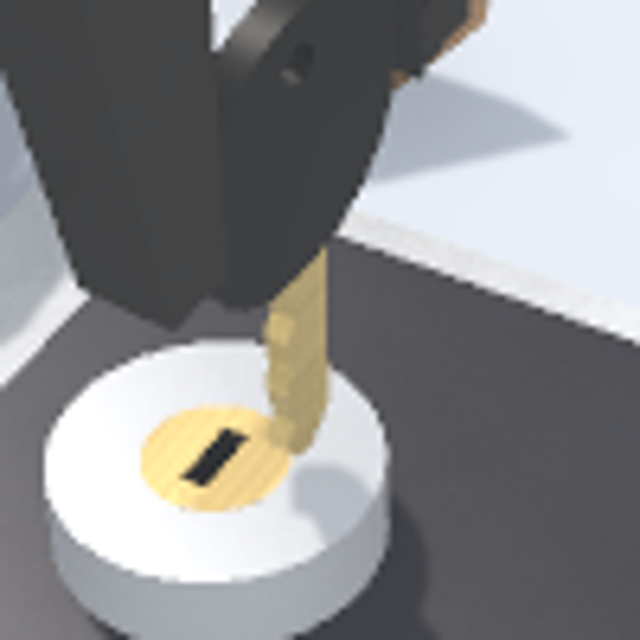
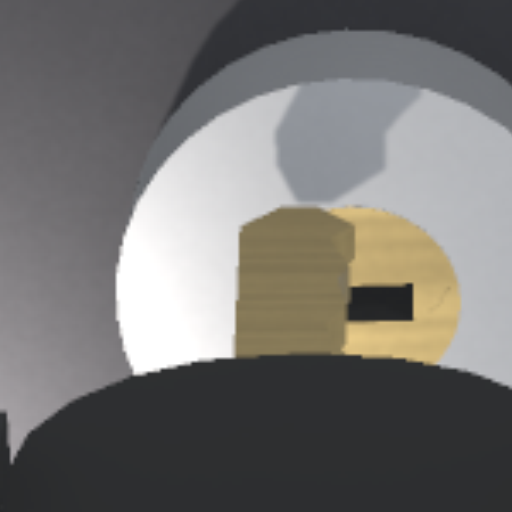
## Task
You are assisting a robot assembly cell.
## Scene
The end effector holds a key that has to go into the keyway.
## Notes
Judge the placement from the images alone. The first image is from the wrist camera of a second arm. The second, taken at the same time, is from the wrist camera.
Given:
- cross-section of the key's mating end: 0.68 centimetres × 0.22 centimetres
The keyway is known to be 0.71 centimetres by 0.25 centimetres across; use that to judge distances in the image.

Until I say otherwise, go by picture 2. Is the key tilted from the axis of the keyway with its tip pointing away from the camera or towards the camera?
Away
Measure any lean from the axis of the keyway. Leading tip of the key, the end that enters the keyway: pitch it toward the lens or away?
Toward the lens
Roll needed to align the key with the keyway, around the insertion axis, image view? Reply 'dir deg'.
ccw 3
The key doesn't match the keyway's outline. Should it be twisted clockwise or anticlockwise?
anticlockwise
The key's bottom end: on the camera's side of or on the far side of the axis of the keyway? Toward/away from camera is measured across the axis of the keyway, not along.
Camera's side
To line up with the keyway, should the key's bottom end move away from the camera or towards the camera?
Away
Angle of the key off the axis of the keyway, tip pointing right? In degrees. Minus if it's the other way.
-2
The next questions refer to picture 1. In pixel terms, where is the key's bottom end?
[296, 444]
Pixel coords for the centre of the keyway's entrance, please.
[215, 457]
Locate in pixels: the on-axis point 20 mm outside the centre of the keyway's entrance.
[201, 279]
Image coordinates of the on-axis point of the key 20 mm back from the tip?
[290, 275]
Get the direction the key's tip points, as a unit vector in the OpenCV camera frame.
[0.01, 0.70, 0.72]
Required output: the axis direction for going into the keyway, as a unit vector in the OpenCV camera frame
[0.02, 0.74, 0.67]
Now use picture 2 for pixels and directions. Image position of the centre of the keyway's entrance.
[354, 304]
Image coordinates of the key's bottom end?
[299, 223]
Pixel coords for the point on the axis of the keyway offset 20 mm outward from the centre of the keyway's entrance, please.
[346, 471]
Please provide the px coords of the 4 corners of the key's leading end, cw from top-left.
[282, 206], [317, 206], [317, 240], [282, 241]
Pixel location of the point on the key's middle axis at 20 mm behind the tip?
[301, 369]
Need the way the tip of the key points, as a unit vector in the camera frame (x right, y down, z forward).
[-0.01, -0.43, 0.90]
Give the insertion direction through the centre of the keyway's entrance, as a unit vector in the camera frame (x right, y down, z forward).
[0.03, -0.48, 0.88]
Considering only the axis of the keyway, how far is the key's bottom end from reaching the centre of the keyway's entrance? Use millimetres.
2.1 mm
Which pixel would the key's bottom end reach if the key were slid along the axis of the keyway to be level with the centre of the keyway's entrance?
[301, 209]
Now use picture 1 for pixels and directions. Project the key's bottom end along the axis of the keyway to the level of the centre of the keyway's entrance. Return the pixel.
[297, 462]
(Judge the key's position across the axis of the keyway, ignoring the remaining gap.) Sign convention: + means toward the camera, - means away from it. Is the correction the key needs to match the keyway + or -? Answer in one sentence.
The correction is -.
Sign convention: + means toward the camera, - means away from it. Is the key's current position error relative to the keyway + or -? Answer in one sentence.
The error is +.
